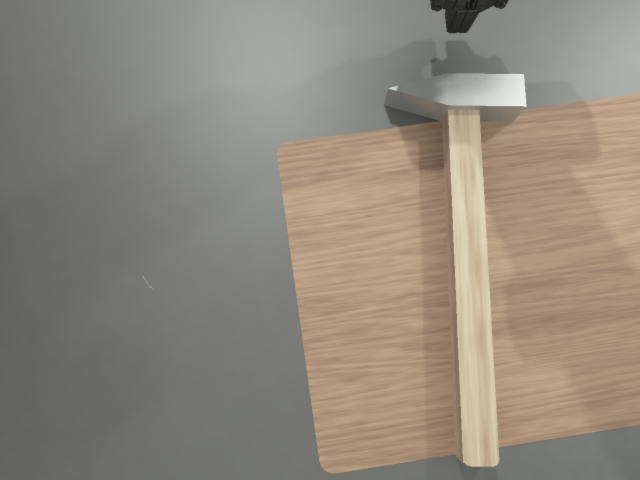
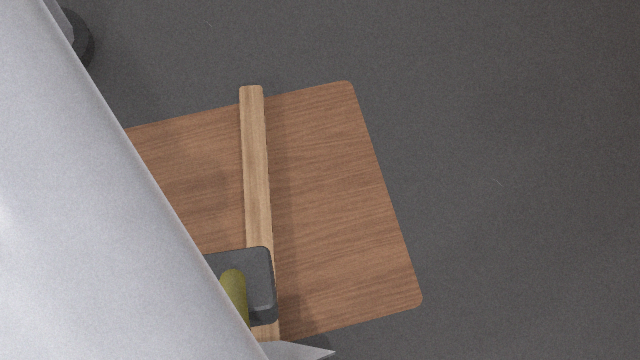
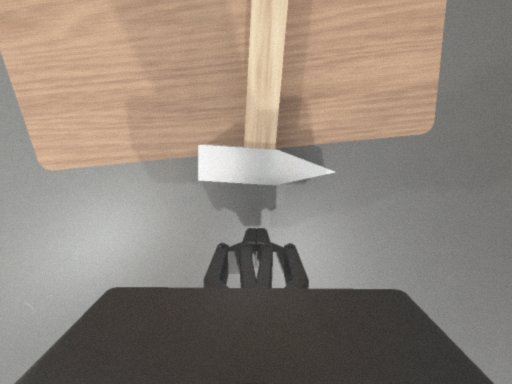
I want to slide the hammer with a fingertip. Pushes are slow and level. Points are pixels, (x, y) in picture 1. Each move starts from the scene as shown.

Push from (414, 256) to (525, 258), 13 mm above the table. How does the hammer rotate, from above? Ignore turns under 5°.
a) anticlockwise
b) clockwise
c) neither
a

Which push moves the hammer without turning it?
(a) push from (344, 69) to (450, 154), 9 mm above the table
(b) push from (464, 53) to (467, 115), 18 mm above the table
(b)

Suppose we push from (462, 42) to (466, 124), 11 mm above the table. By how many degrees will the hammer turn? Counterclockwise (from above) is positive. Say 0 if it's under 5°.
0
